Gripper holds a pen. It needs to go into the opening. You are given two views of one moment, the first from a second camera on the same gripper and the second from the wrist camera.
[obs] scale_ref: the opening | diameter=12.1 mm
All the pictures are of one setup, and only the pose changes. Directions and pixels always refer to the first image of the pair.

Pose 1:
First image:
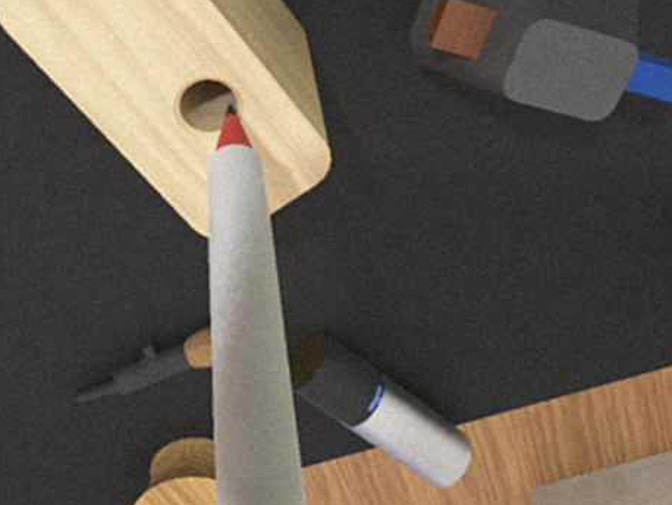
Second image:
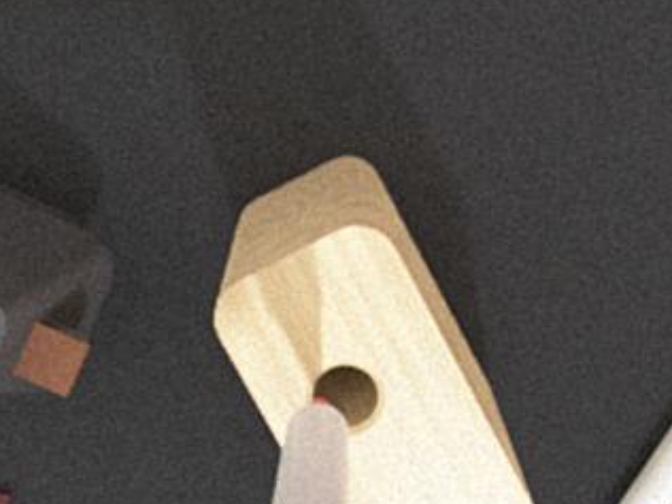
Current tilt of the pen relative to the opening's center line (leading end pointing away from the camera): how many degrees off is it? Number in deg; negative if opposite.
-5
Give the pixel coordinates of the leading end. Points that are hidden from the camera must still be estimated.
(230,106)
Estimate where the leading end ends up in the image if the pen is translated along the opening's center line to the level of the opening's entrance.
(230,106)

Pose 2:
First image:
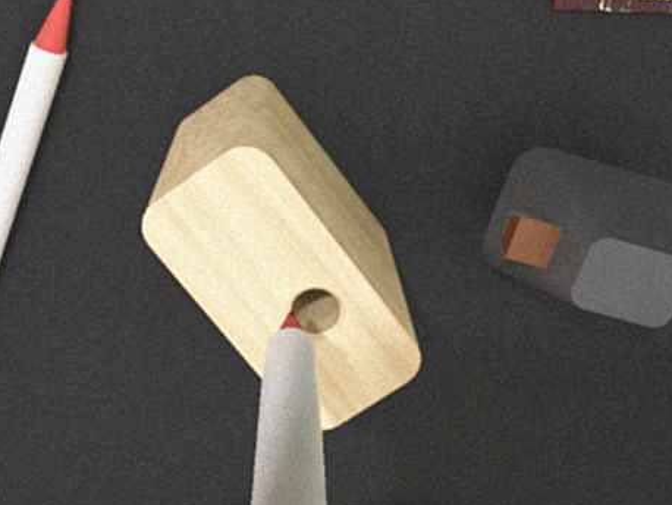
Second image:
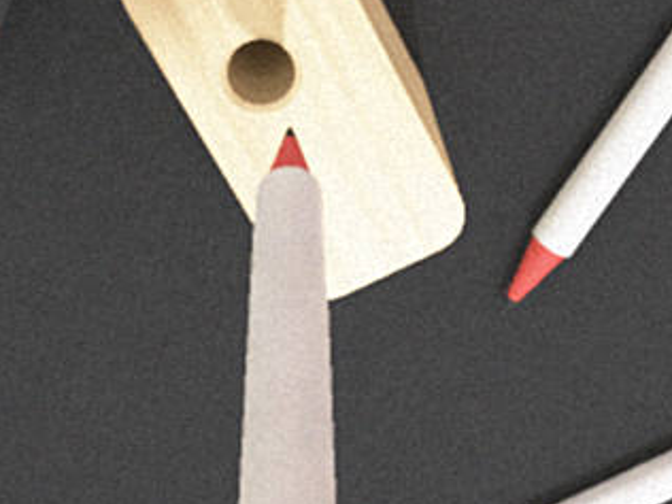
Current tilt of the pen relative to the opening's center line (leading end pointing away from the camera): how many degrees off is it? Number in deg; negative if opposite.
8
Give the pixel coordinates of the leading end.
(291,313)
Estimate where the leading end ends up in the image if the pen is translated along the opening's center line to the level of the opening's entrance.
(290,292)

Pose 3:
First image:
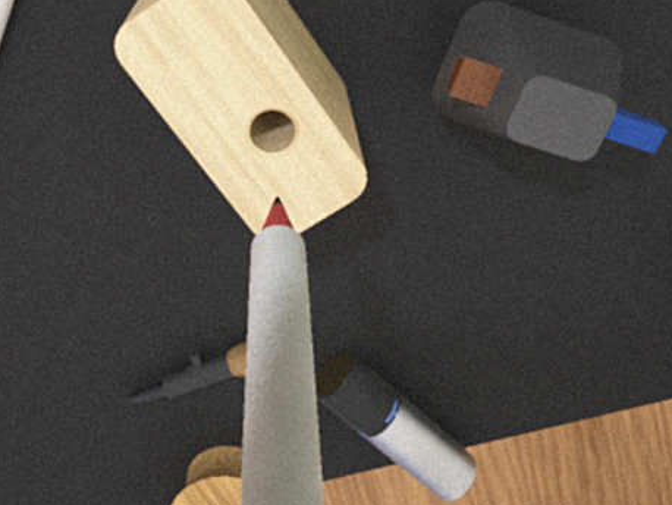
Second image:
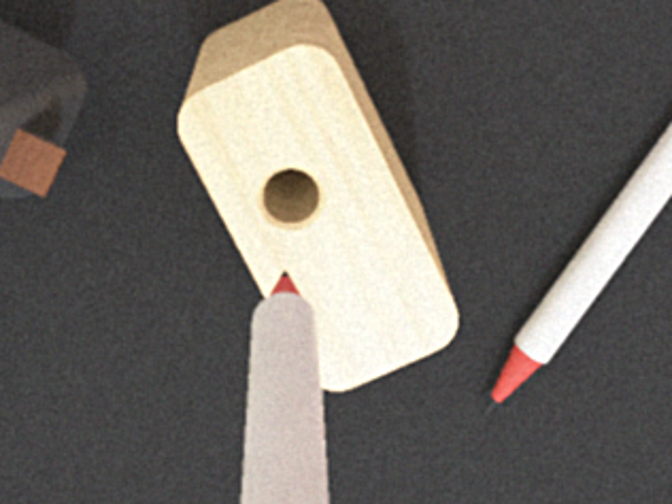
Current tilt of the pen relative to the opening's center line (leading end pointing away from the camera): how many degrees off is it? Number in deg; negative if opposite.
0
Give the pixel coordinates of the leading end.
(277,198)
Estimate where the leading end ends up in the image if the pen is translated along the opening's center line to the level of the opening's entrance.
(276,129)

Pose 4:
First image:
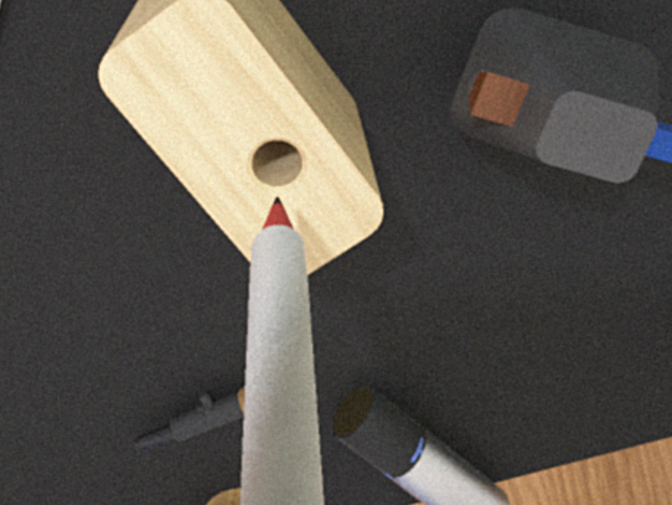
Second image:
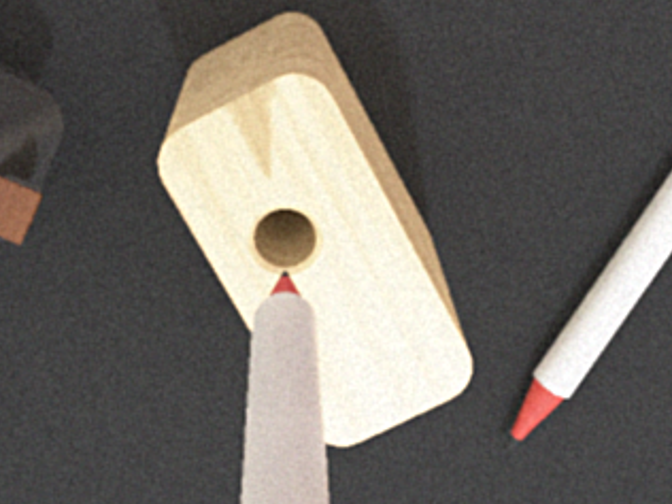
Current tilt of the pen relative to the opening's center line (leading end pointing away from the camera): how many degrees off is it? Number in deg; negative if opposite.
0
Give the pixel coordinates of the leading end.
(277,198)
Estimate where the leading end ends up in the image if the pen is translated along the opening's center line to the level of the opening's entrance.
(277,165)

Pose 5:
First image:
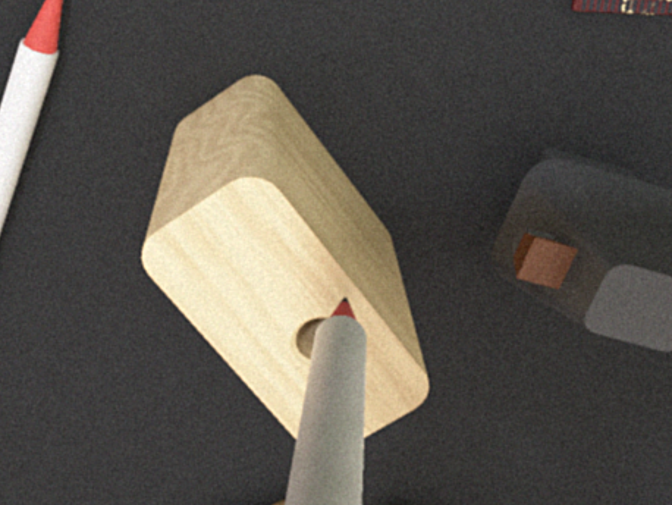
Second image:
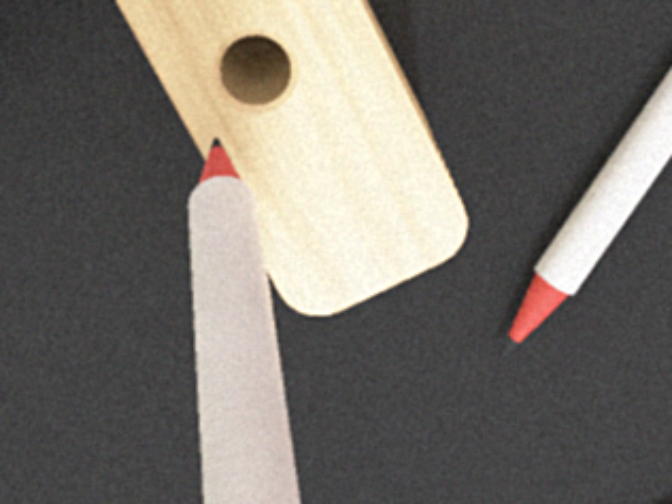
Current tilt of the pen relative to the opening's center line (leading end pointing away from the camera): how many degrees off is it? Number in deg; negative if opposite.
12
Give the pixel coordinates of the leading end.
(345,299)
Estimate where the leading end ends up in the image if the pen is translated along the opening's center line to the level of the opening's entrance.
(344,296)
